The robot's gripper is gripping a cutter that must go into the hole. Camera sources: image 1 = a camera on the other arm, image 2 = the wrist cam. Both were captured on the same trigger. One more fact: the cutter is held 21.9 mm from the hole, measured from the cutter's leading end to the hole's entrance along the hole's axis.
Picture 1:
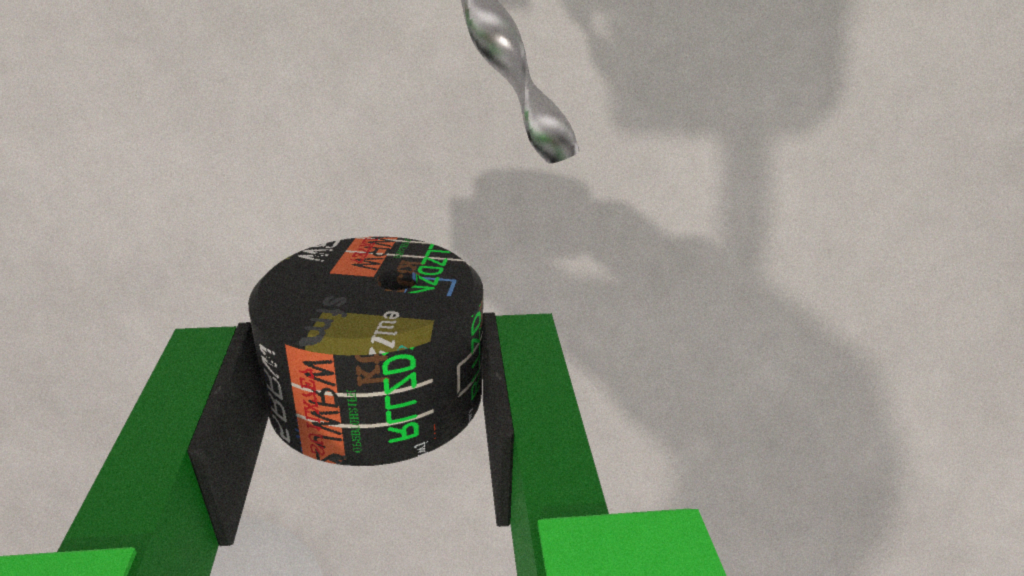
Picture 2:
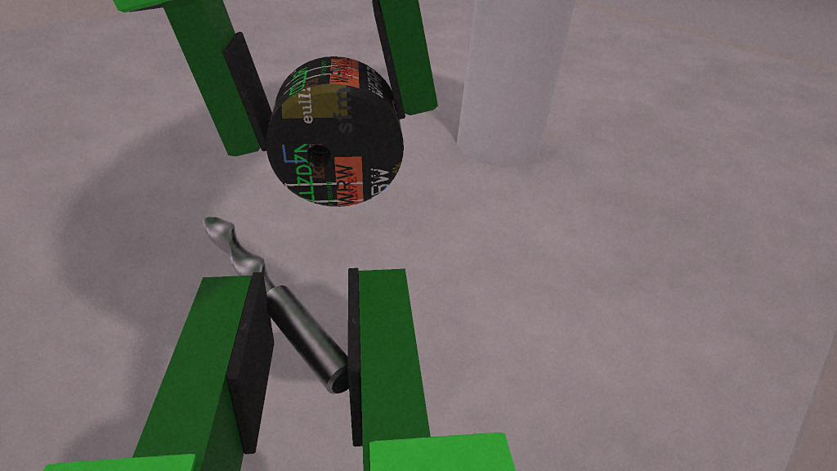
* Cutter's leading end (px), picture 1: (563, 157)
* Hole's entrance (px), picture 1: (397, 279)
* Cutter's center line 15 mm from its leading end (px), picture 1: (518, 76)
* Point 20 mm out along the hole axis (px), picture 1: (391, 171)
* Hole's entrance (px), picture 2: (318, 156)
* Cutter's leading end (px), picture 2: (214, 222)
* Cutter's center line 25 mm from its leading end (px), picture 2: (254, 271)
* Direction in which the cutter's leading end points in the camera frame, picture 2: [-0.61, -0.49, 0.63]
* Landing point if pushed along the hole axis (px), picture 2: (229, 180)
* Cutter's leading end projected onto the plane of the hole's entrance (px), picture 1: (554, 272)
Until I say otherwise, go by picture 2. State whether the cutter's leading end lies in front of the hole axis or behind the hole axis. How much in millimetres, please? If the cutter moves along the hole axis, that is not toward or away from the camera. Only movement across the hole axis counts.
15.6 mm behind
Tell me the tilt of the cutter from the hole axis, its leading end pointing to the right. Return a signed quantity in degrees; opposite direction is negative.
-31
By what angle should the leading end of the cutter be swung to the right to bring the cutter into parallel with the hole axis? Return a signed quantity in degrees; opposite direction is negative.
31
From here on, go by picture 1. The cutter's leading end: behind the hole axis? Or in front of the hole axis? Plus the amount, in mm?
3.3 mm behind
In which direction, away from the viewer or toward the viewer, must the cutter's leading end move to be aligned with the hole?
Toward
